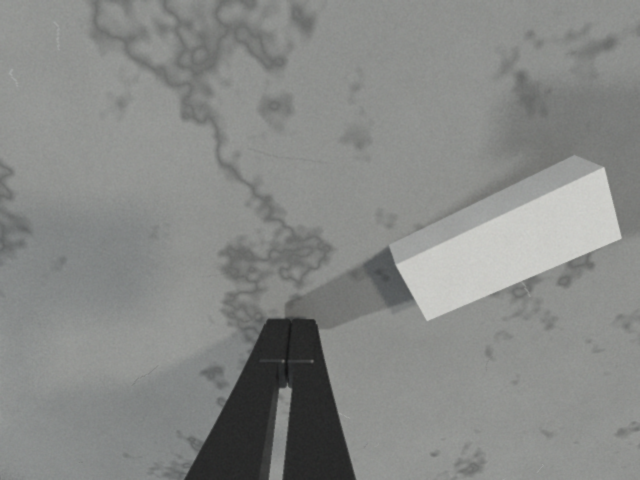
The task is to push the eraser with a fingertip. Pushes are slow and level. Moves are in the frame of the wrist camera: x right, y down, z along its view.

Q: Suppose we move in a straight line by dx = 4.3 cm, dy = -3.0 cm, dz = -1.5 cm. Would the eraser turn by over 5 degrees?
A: Yes.

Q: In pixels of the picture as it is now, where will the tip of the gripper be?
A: (424, 246)

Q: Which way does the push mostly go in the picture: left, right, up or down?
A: right

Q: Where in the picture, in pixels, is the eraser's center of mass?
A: (497, 241)

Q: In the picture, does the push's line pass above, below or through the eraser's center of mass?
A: Above it
